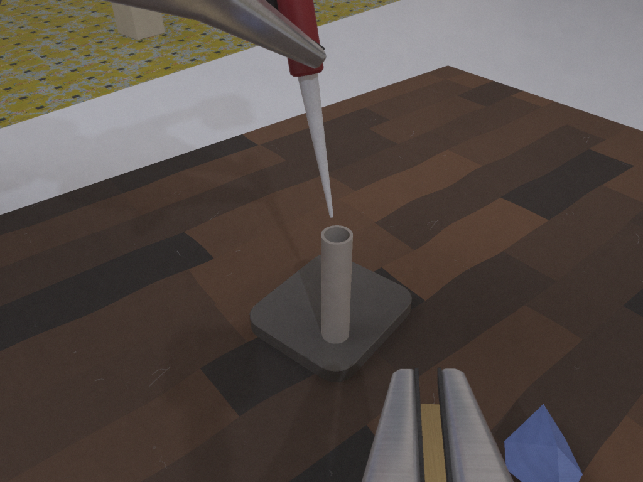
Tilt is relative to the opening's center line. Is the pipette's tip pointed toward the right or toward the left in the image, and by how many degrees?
Toward the right, 10°

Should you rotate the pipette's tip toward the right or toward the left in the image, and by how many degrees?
Toward the left, 10°

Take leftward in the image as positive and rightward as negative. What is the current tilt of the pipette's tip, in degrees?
-10°

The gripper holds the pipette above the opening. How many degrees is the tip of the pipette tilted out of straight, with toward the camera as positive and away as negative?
+15°

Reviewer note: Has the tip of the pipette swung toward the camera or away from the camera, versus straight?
The tip has swung 15° toward the camera.

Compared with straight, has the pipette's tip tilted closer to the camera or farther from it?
Closer to the camera.

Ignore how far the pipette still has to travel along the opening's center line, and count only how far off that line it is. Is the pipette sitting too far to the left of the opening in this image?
Yes

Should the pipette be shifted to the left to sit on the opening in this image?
No

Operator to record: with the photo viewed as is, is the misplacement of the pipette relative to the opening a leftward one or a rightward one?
Leftward
